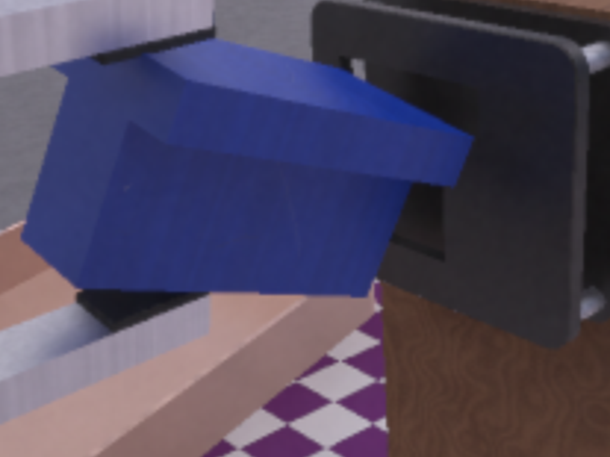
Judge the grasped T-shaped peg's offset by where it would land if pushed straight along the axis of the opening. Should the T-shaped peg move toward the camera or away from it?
away
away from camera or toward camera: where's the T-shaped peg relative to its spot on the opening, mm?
toward camera, 6.9 mm
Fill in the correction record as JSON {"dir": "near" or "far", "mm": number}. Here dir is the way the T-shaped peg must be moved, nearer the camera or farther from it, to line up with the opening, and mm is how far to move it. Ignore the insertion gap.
{"dir": "far", "mm": 6.9}
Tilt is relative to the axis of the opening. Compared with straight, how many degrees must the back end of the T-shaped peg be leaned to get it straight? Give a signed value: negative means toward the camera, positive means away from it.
+12°
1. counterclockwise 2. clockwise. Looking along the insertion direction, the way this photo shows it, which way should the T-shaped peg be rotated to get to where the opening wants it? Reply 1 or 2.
1
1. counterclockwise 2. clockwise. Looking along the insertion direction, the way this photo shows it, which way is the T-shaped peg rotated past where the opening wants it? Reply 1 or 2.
2
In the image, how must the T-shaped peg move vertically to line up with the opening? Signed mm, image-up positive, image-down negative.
+2.7 mm
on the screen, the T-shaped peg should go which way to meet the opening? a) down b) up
b
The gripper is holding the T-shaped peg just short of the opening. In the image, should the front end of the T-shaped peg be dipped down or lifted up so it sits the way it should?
up
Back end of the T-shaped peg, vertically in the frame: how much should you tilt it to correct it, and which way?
19°, down
